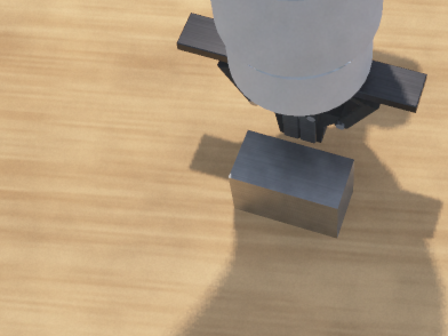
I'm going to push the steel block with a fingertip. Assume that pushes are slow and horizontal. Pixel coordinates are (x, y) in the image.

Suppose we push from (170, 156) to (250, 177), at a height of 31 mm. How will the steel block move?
It slides, and turns counterclockwise by about 5° (seen from above).
